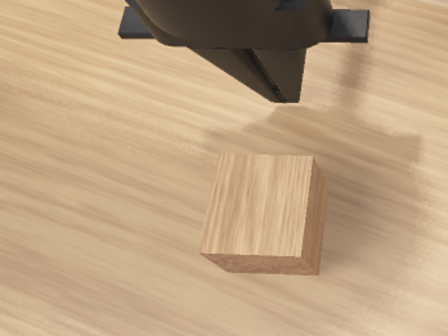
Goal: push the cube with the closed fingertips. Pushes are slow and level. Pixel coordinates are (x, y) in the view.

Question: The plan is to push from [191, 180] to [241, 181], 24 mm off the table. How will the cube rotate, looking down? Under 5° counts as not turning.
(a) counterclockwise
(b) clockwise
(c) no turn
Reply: b
